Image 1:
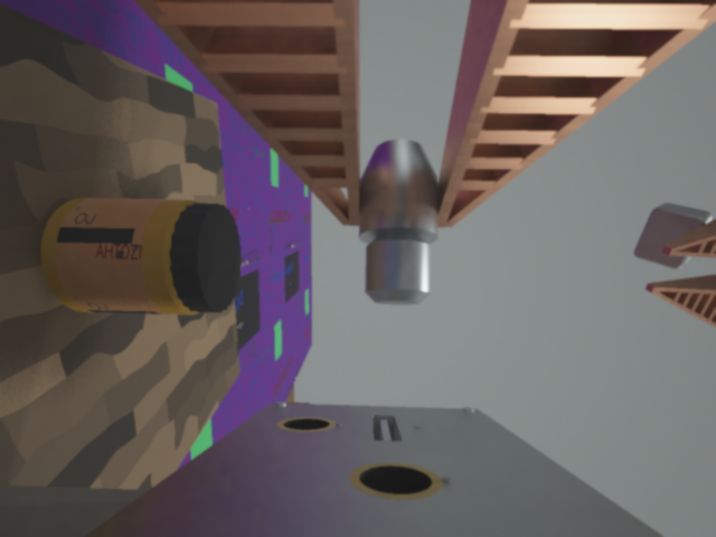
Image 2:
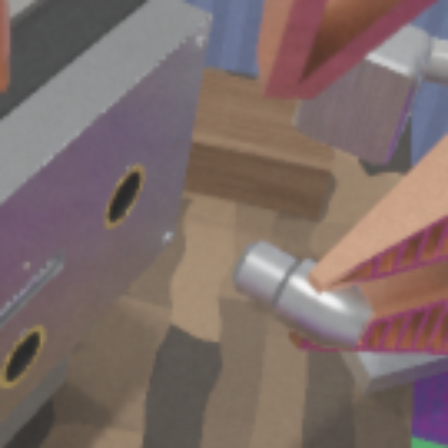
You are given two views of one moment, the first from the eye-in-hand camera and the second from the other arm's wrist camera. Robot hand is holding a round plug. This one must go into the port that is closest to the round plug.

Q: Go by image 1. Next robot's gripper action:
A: It's lined up and straight, so push it straight in.
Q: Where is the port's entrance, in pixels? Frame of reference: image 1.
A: (395, 478)
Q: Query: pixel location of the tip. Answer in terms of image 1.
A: (397, 302)
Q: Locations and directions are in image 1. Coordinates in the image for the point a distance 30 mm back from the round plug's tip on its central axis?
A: (398, 169)
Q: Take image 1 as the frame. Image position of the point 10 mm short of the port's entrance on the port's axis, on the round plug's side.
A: (395, 426)
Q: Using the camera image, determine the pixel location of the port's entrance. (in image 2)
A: (124, 197)
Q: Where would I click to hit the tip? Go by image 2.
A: (242, 261)
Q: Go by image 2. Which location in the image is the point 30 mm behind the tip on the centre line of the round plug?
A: (349, 321)
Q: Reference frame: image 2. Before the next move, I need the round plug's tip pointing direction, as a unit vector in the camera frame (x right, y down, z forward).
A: [-0.79, -0.47, 0.39]
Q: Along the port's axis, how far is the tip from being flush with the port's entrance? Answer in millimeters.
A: 34.9 mm
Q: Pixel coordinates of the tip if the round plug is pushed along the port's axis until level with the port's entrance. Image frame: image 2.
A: (124, 196)
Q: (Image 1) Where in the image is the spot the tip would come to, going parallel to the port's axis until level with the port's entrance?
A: (395, 479)
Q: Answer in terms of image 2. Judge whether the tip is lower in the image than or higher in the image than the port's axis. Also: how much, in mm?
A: Higher, 0.1 mm
